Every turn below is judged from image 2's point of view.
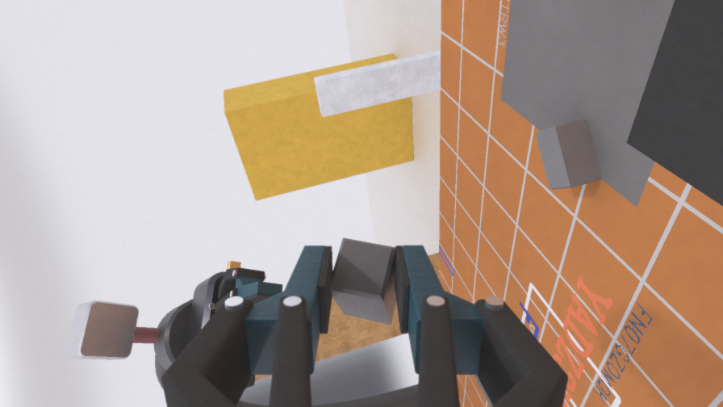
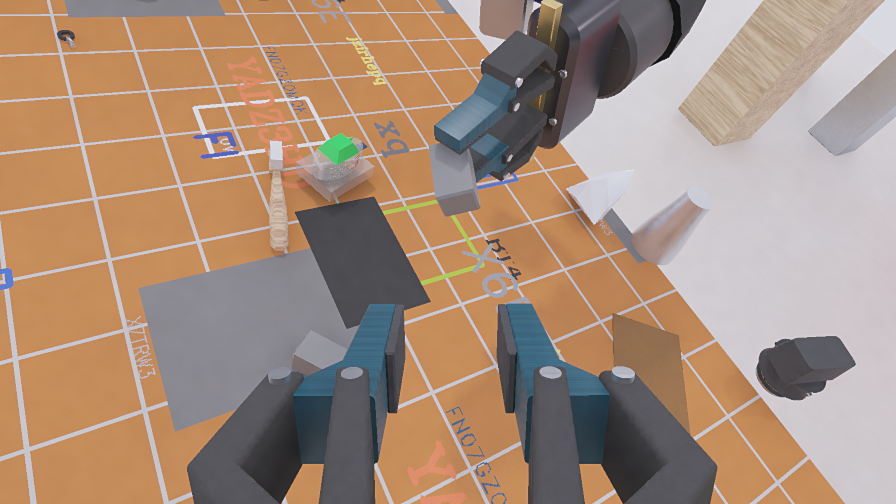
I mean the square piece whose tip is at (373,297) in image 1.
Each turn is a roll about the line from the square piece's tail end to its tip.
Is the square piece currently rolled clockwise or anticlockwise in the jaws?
anticlockwise
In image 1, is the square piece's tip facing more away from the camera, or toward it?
away
